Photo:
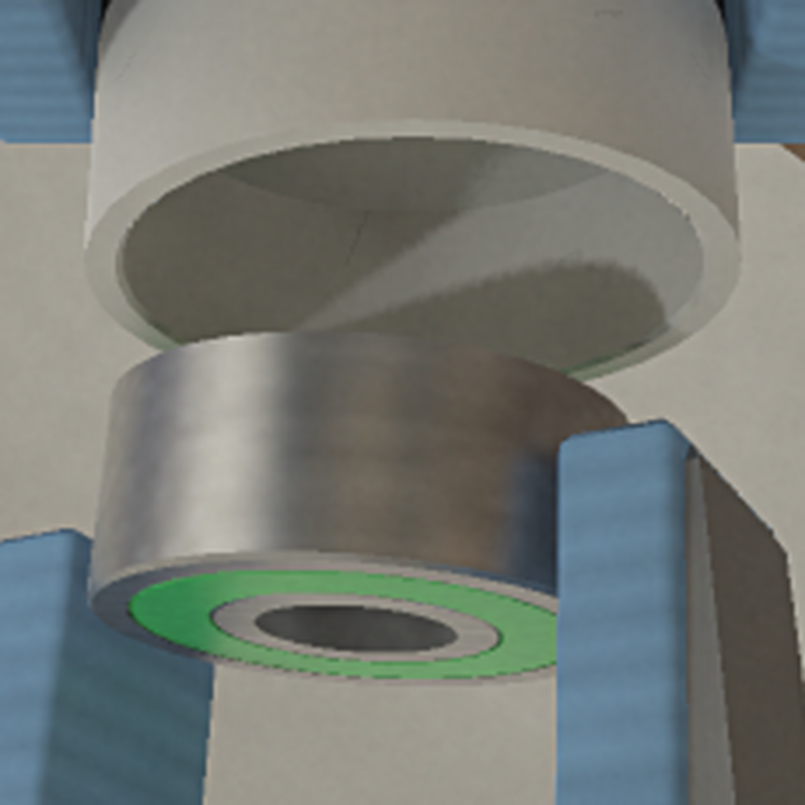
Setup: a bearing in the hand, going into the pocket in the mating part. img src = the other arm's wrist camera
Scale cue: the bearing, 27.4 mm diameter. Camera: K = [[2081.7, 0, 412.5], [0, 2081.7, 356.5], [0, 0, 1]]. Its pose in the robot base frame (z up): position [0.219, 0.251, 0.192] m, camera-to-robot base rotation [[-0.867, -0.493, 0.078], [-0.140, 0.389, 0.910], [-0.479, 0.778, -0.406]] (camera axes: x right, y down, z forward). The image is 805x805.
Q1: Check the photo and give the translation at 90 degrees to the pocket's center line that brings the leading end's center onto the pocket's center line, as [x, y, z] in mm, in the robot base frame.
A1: [-0.5, -11.2, -0.3]
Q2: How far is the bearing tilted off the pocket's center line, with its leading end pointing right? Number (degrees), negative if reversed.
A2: 4
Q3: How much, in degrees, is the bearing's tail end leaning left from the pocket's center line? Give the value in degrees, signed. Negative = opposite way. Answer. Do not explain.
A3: 4
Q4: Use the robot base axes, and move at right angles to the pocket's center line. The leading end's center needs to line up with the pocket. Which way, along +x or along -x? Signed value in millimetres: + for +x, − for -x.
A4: -1
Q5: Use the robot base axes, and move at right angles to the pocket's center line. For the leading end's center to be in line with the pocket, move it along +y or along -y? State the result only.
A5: -y
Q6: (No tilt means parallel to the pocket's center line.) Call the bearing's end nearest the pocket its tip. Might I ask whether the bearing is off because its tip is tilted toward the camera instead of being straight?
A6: Yes
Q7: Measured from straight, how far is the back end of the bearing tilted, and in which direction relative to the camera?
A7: 3°, away from the camera
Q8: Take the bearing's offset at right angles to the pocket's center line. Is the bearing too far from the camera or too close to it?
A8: Too far from the camera, by 11 mm.
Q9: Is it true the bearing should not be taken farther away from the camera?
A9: Yes
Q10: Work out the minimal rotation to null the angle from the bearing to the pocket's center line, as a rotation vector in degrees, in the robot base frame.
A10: [3, -3, 1]
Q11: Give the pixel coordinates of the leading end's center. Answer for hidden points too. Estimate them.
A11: (371, 426)
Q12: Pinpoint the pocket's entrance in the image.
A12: (413, 281)
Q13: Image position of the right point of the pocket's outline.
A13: (701, 282)
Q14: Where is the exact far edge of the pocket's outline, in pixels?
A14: (410, 390)
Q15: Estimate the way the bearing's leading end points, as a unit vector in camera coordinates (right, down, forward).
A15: [0.07, -0.93, 0.35]
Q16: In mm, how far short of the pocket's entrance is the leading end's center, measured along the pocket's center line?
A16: 3 mm
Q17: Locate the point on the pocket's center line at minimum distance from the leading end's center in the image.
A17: (413, 342)
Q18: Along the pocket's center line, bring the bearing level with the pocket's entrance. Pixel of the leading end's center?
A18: (372, 370)
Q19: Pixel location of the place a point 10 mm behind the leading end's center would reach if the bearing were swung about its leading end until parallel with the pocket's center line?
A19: (370, 610)
